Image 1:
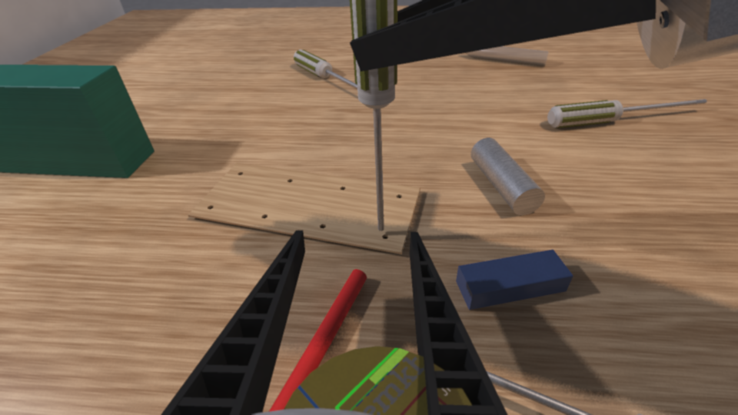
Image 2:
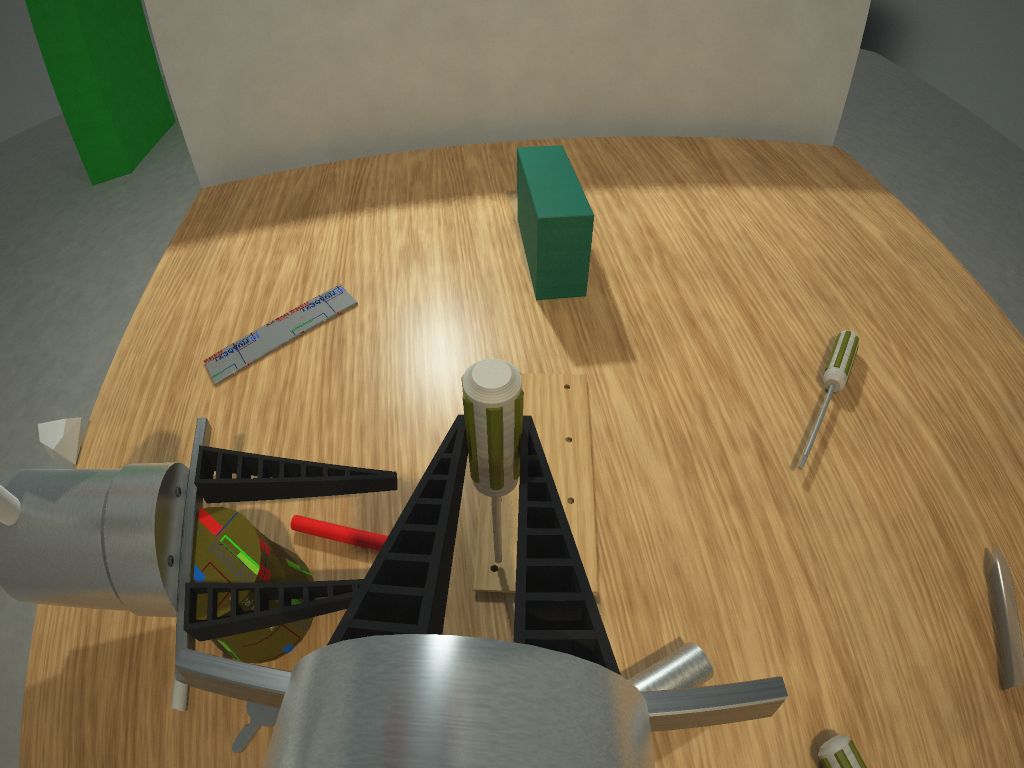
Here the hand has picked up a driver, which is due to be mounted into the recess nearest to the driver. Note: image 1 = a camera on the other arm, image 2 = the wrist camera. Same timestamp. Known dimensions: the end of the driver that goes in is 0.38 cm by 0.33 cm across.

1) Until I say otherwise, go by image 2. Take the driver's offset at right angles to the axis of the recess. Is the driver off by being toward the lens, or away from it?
Away from the lens, 3 mm.
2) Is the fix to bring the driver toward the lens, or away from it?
Toward the lens, 3 mm.
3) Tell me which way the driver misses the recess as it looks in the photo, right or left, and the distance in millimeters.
Right, 3 millimeters
